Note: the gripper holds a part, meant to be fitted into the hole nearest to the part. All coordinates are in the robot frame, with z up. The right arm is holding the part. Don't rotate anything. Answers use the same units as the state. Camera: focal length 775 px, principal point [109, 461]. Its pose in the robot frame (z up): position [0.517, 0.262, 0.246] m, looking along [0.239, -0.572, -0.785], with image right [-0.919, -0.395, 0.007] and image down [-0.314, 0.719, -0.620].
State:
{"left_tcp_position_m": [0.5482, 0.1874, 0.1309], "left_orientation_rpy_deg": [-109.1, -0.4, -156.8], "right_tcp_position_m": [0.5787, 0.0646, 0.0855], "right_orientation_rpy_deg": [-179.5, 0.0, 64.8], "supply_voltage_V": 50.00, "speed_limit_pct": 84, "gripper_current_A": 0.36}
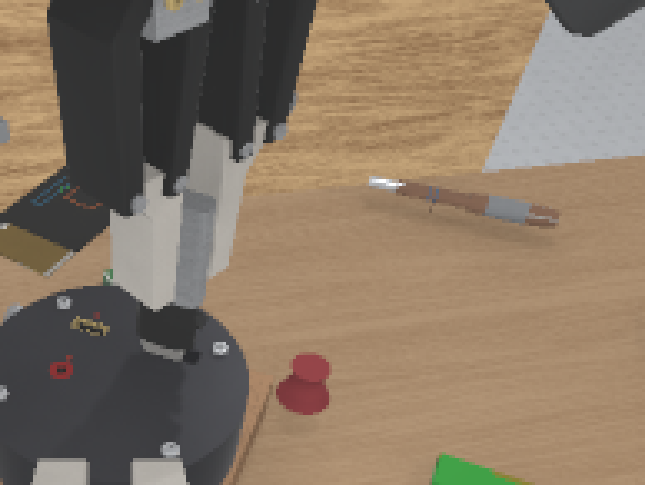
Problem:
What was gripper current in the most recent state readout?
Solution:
0.36 A
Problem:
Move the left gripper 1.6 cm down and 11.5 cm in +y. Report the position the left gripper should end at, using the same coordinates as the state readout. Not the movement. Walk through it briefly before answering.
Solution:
Now at [0.5482, 0.1874, 0.1309]
Move by [0.0000, 0.1150, -0.0160]
x: 0.5482 + 0.0000 = 0.5482
y: 0.1874 + 0.1150 = 0.3024
z: 0.1309 - 0.0160 = 0.1149
=> [0.5482, 0.3024, 0.1149]
